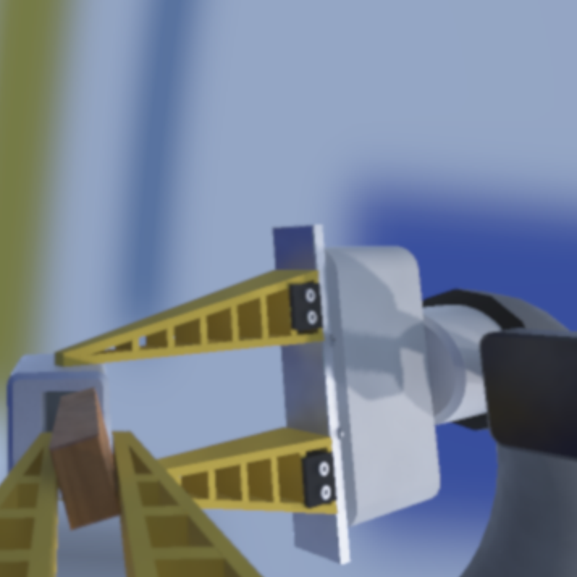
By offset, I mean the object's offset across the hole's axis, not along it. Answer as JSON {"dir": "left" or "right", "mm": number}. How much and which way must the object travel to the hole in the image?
{"dir": "left", "mm": 4.5}

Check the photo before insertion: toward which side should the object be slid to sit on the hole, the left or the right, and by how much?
The left, 4.5 mm

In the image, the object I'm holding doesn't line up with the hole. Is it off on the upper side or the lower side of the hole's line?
upper

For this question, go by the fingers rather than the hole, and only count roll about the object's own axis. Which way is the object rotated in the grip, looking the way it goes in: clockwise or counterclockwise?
counterclockwise

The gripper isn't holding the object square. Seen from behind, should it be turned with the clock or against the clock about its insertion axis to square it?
It should be turned with the clock.

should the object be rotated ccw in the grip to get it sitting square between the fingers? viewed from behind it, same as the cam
no

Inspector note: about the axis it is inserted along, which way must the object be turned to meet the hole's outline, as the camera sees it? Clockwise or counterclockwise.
clockwise

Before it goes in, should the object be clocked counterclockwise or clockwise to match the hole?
clockwise

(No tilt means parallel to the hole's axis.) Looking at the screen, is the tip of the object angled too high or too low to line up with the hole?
Too low

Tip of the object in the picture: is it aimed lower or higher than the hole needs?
lower

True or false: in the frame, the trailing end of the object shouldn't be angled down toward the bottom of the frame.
False
